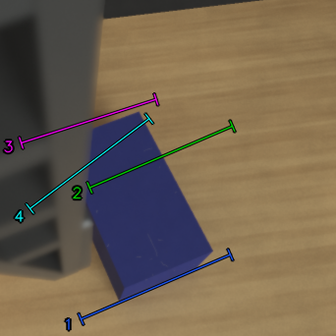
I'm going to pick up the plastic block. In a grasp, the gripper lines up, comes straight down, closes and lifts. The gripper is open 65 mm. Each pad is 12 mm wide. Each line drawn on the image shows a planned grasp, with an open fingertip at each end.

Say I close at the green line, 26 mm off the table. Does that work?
No.
